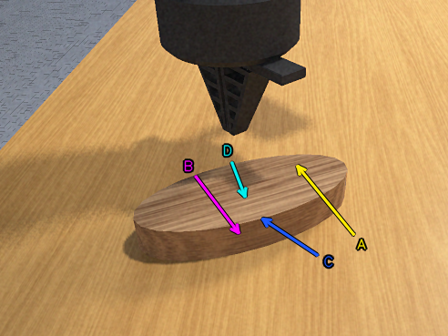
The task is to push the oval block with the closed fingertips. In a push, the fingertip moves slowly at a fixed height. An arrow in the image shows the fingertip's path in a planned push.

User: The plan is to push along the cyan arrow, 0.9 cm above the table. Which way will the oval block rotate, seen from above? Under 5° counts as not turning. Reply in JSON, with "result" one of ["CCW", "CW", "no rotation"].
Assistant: {"result": "no rotation"}

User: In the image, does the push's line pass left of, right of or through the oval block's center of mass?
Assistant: Through it

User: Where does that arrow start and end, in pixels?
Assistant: From (231, 162) to (244, 196)
